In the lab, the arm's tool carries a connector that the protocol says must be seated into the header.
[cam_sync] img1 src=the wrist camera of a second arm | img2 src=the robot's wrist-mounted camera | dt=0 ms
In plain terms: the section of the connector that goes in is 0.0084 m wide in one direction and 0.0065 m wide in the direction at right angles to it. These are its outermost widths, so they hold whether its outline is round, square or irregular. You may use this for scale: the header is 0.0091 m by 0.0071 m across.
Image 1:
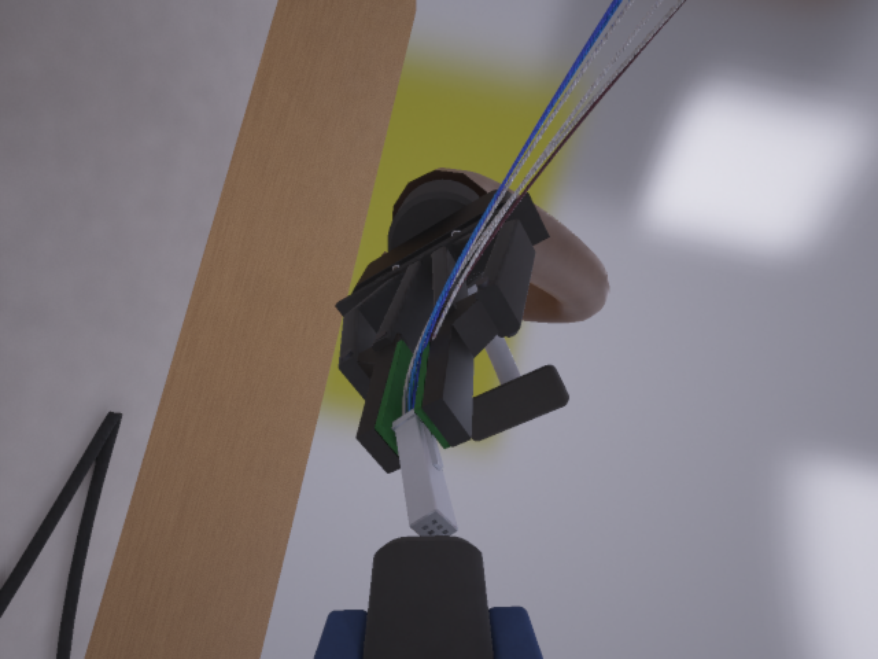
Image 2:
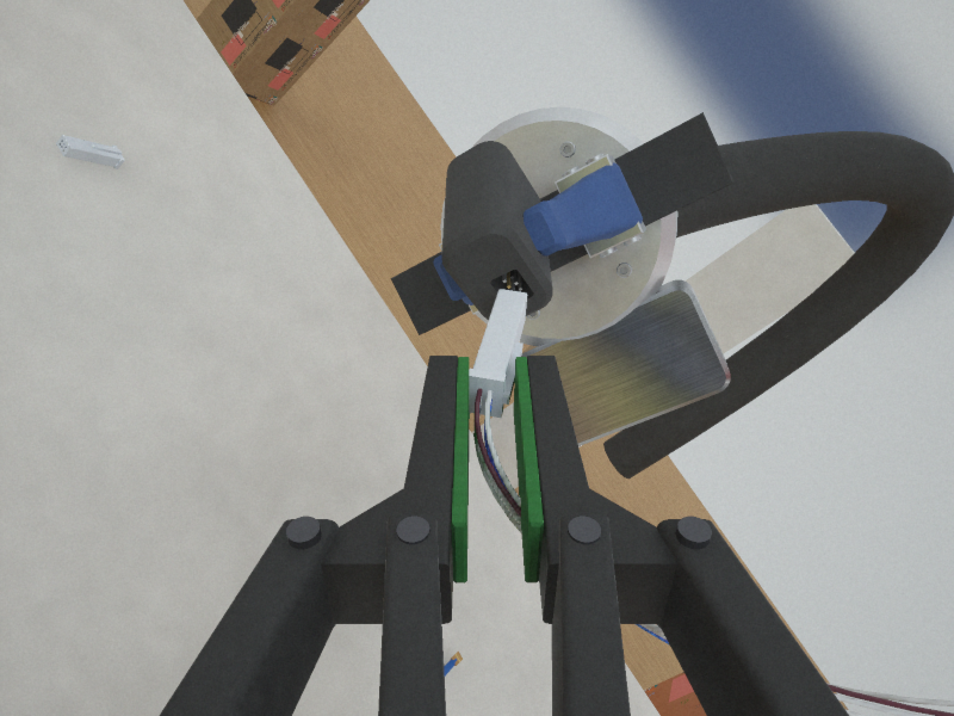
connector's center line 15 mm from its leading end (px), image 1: (422, 471)
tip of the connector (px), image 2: (512, 305)
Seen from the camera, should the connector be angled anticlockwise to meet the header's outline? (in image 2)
Yes
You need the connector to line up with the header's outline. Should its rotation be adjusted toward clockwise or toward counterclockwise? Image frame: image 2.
It should be adjusted toward counterclockwise.
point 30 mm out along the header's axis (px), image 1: (434, 431)
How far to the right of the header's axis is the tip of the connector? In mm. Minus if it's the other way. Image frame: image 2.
-0.3
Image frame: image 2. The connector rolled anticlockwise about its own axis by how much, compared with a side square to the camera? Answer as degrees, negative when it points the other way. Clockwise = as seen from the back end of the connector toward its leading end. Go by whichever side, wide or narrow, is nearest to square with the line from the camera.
9.7
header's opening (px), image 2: (512, 288)
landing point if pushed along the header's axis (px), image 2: (511, 288)
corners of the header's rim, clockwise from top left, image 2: (489, 281), (516, 268), (535, 295), (508, 307)
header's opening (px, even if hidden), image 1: (436, 561)
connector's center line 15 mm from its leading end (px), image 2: (499, 347)
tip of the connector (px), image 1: (434, 529)
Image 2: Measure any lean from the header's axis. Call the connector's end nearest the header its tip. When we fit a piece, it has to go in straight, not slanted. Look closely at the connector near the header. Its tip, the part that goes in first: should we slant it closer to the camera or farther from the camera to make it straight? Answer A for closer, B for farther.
A
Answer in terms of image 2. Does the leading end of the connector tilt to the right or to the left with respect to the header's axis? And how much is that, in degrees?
12.3 degrees right
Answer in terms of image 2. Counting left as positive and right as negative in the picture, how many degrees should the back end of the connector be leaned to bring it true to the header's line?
-12.3°
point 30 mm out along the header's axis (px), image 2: (518, 381)
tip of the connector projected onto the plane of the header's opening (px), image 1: (435, 561)
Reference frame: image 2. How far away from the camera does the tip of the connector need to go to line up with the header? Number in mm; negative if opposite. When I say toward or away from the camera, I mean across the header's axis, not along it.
-0.1
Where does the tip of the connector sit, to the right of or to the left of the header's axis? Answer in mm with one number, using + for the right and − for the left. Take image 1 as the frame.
-0.3
